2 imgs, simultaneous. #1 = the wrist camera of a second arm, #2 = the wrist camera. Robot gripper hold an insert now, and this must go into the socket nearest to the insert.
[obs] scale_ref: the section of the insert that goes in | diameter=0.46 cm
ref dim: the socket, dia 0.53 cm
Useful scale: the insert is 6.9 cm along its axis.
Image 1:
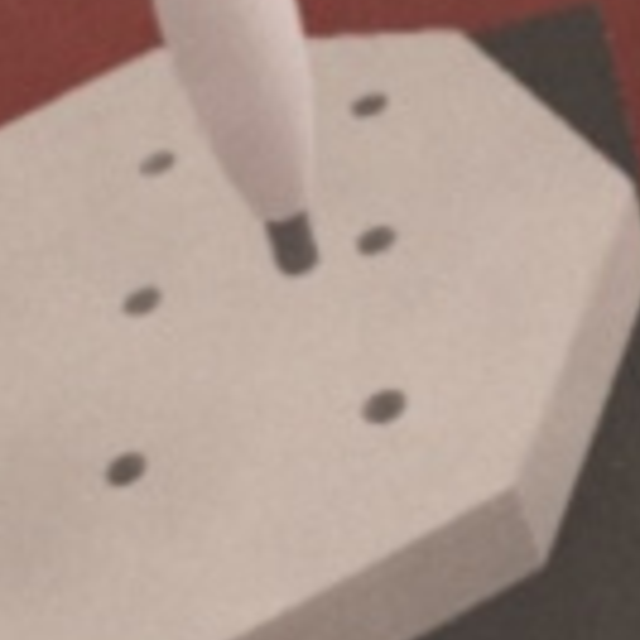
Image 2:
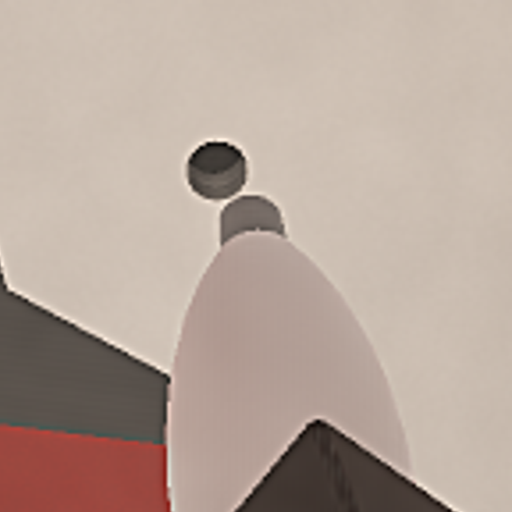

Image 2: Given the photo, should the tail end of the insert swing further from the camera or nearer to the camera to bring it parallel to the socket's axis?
Nearer
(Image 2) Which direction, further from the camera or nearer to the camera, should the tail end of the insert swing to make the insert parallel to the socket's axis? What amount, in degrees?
Nearer, 5°
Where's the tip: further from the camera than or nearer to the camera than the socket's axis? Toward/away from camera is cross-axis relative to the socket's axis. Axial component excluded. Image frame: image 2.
Nearer
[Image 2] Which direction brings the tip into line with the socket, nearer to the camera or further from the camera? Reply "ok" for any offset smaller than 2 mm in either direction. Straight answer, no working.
Further
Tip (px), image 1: x=298, y=262
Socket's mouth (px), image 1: x=384, y=406
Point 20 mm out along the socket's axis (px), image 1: x=327, y=267
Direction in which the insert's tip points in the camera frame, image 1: [0.20, 0.81, 0.55]
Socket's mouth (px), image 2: x=217, y=171
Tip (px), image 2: x=250, y=223
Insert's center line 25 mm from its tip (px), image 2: x=279, y=412
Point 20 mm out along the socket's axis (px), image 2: x=228, y=255
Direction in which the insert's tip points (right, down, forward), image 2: [0.03, -0.31, 0.95]
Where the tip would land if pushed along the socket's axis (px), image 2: x=234, y=140
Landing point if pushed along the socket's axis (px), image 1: x=358, y=405
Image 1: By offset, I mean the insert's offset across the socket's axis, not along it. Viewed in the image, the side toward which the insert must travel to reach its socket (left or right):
Right
